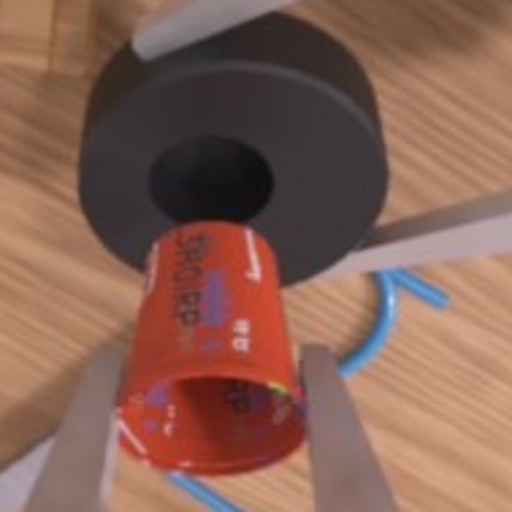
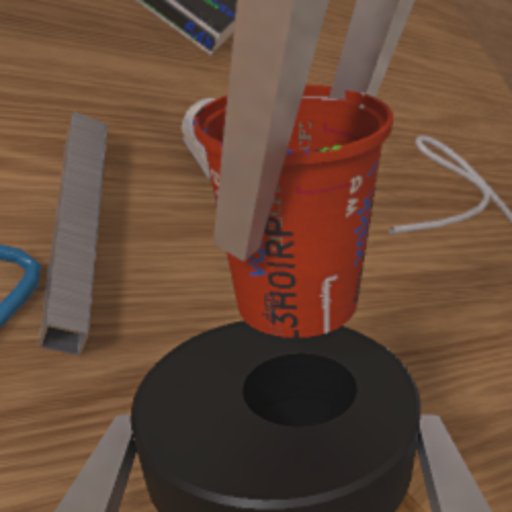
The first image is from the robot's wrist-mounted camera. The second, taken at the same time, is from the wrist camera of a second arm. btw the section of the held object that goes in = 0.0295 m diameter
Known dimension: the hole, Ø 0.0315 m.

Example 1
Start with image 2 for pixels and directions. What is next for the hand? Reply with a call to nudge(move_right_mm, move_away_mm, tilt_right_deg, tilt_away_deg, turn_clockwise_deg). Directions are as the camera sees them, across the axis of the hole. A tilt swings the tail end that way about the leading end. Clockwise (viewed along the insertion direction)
nudge(0.0, 0.0, 0, 0, 0)
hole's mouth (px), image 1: (211, 185)
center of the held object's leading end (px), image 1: (211, 267)
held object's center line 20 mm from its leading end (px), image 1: (211, 336)
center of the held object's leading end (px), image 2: (297, 302)
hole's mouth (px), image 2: (299, 387)
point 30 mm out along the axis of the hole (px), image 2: (297, 292)
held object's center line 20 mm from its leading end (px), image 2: (295, 226)
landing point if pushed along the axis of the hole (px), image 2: (299, 387)
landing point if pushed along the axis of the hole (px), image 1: (211, 185)
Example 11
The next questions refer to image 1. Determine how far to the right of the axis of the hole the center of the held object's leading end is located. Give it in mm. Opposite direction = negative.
0.0
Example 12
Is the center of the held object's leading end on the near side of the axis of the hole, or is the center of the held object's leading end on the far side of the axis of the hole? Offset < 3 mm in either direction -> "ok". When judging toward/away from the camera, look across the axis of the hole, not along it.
ok
